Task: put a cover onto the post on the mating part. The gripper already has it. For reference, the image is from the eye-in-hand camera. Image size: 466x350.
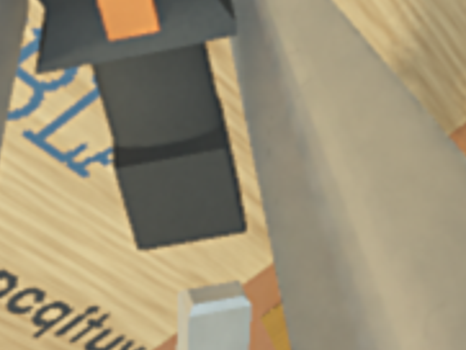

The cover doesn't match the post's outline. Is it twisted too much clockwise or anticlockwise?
clockwise
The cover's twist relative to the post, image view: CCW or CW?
CW
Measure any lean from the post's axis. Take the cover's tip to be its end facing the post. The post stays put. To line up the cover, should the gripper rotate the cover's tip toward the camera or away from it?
Rotate the tip 5° toward the camera.
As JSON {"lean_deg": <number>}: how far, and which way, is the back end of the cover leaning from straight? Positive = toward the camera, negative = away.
{"lean_deg": 5}
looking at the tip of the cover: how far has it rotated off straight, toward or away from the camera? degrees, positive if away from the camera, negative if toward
+5°
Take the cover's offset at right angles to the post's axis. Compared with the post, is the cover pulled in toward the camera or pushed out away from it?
Pushed out
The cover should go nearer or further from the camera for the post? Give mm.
Nearer, 3 mm.
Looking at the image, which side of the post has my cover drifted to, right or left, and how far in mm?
Left, 4 mm
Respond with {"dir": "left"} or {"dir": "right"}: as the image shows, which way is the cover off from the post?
{"dir": "left"}
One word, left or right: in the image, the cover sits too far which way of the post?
left
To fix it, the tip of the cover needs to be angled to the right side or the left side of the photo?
It needs to be angled to the left side.
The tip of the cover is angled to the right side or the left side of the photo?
It is angled to the right side.
